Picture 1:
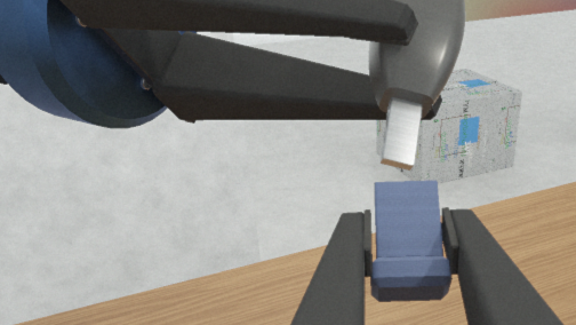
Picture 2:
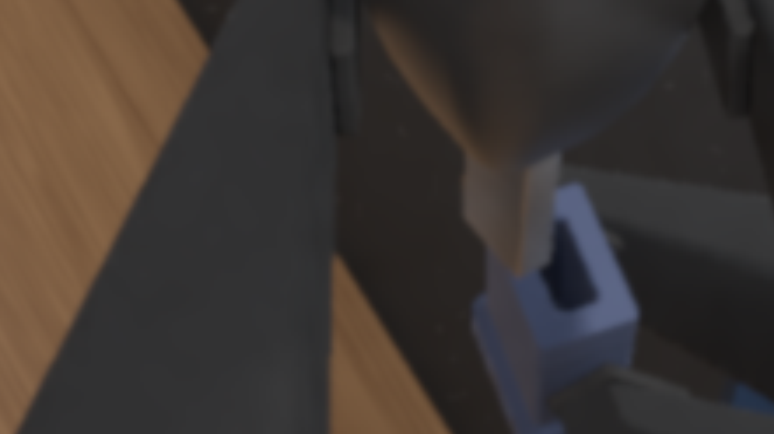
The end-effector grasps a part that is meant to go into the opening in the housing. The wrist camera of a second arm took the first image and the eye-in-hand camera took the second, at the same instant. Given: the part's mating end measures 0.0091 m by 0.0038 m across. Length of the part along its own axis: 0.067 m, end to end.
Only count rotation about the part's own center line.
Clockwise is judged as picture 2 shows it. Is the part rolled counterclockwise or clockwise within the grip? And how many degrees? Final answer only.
counterclockwise, 31 degrees
